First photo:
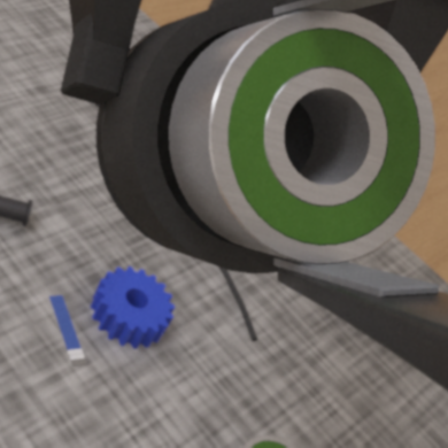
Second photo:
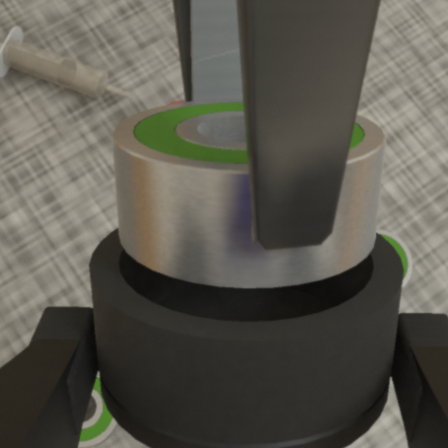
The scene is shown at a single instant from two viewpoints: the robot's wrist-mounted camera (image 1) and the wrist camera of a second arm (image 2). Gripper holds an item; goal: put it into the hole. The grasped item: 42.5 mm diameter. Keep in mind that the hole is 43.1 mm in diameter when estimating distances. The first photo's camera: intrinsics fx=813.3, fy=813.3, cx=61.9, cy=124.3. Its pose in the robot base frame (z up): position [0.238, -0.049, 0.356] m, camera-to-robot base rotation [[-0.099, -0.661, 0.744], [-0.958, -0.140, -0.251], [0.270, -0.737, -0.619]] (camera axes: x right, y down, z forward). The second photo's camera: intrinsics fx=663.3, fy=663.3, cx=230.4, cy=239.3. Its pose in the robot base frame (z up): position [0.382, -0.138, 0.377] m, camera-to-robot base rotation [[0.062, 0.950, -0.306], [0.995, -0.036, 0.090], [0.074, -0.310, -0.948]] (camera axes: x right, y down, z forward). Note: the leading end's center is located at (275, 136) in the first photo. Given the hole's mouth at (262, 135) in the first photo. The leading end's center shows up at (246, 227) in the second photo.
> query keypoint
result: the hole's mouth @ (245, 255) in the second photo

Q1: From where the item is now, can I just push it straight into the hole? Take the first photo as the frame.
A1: Yes. It's lined up and straight, so push it straight in.
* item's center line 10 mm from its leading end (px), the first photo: (304, 136)
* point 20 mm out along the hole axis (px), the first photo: (320, 136)
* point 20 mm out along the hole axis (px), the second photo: (247, 142)
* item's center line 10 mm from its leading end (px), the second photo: (247, 170)
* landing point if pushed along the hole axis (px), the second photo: (246, 254)
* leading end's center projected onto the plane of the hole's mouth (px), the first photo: (261, 136)
